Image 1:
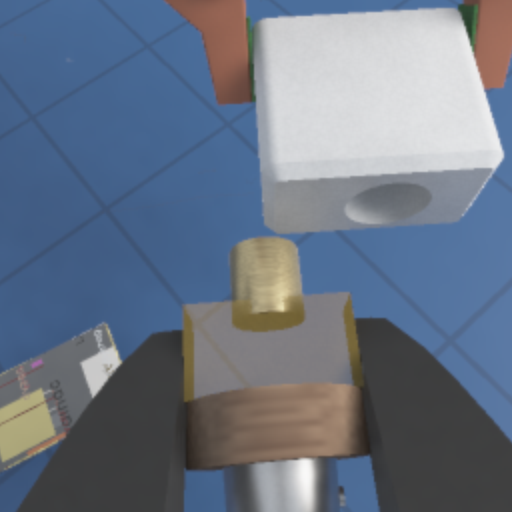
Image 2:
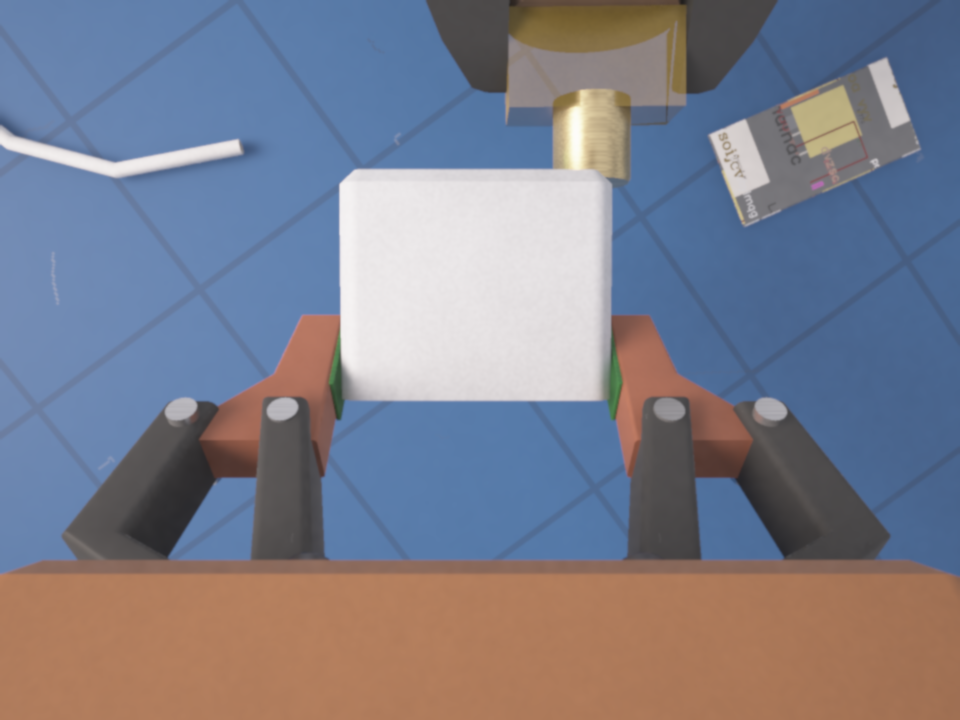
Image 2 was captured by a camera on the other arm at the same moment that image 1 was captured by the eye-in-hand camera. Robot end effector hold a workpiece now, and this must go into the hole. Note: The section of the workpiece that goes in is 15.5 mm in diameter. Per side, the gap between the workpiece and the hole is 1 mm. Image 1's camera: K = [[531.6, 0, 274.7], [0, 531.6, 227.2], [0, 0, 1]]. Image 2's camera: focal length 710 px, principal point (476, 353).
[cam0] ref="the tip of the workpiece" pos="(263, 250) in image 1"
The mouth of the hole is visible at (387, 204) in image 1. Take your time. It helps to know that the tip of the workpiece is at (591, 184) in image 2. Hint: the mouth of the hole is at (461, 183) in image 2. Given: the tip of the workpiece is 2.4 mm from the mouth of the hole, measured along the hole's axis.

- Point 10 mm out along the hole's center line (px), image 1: (395, 249)
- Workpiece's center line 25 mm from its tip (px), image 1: (271, 362)
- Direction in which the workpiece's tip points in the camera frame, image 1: [-0.08, -0.90, 0.43]
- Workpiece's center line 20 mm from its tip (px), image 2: (591, 83)
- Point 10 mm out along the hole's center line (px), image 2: (461, 128)
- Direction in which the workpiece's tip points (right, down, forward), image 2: [0.01, 1.00, 0.05]
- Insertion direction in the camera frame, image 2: [0.00, 1.00, 0.05]
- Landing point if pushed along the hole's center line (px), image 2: (591, 196)
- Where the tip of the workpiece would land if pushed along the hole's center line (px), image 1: (262, 240)
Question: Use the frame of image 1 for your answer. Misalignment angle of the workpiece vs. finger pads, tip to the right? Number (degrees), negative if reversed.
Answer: -1
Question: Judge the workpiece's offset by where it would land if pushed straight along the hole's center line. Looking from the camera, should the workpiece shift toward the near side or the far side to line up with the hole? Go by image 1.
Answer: Near side
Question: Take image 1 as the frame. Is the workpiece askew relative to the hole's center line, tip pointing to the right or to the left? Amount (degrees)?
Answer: 1° left
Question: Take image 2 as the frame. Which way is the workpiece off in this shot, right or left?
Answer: It's off to the right.
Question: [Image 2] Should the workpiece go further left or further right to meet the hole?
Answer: left
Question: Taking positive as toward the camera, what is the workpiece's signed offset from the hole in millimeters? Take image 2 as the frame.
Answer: -15.6 mm
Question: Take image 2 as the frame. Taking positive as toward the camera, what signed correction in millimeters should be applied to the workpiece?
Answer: +15.6 mm
